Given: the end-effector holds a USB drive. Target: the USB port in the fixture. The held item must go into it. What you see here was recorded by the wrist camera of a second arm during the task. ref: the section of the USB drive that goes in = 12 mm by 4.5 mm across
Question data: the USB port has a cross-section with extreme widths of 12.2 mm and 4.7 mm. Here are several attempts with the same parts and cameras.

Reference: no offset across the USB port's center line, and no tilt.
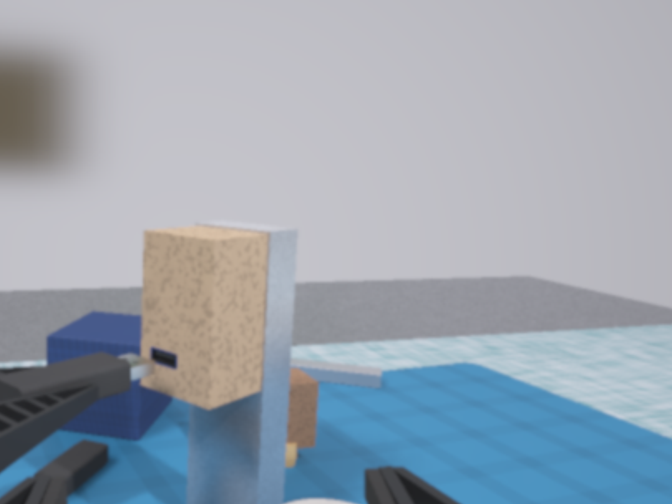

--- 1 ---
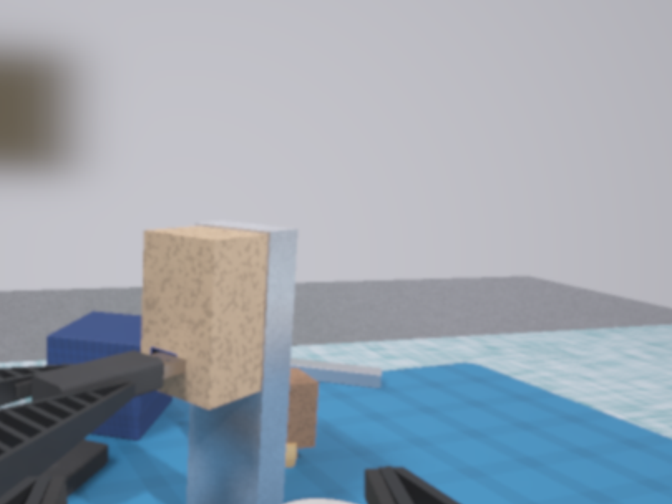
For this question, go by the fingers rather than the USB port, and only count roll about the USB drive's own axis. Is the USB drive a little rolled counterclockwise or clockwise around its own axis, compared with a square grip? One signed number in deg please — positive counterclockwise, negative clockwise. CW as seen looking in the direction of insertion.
0

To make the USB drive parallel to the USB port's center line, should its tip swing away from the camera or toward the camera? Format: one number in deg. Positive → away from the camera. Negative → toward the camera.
0
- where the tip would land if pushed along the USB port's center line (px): [174, 361]

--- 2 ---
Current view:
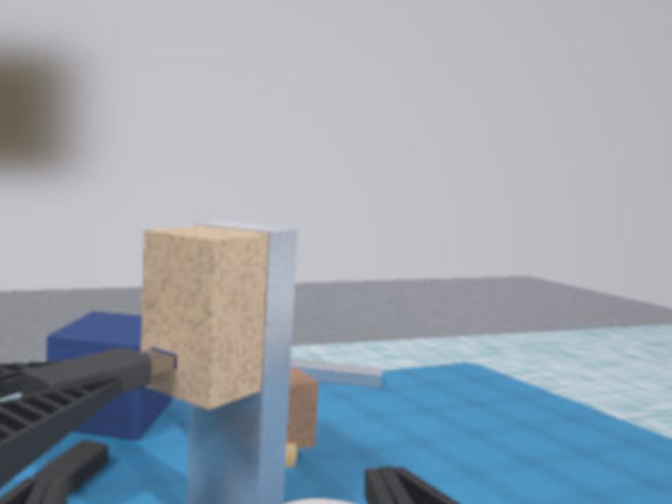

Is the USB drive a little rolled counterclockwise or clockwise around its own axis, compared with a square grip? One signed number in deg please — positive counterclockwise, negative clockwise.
0

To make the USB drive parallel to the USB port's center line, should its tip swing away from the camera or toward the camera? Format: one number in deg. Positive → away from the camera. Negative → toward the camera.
1
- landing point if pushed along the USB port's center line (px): [163, 358]

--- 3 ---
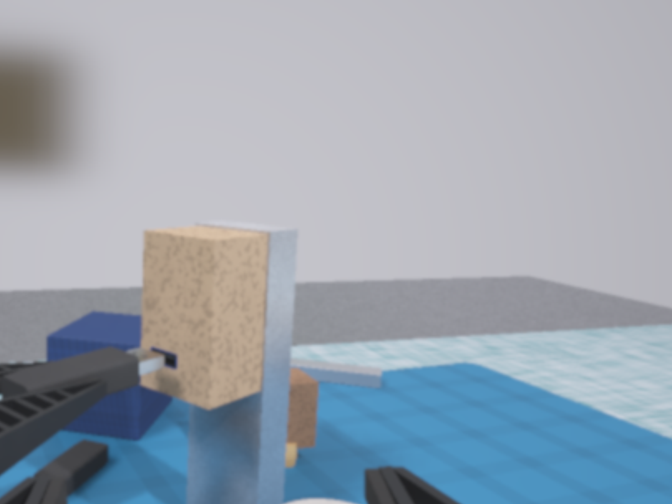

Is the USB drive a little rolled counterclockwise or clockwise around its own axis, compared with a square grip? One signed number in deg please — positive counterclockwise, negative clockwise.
0

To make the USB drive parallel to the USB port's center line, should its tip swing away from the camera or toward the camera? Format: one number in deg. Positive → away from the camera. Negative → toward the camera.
3
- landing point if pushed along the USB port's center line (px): [169, 352]
